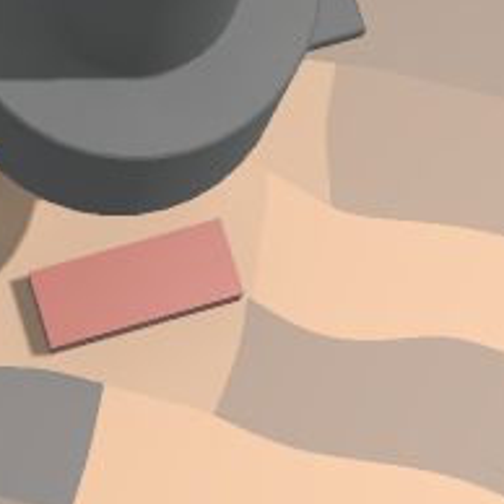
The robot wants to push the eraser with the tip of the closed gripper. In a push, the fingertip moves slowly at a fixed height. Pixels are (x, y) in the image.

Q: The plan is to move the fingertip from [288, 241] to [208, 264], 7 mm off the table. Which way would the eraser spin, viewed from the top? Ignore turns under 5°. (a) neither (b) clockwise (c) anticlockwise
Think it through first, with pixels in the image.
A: In the image, it goes mostly left.
The center of mass is at [134, 286].
The push's line passes through the center of mass.
Pushing left, through the center of mass, slides it with almost no turn.
Answer: a
